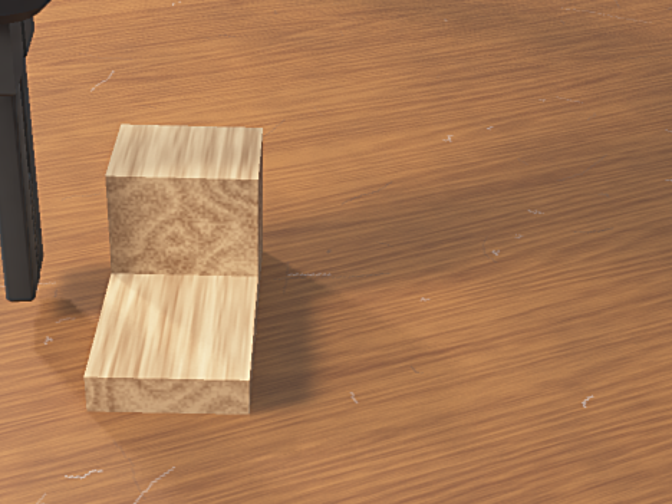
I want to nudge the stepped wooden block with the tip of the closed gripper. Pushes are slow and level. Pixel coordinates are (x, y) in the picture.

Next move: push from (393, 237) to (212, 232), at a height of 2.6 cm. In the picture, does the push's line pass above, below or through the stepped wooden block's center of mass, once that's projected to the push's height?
Through it

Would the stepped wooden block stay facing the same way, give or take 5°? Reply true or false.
true
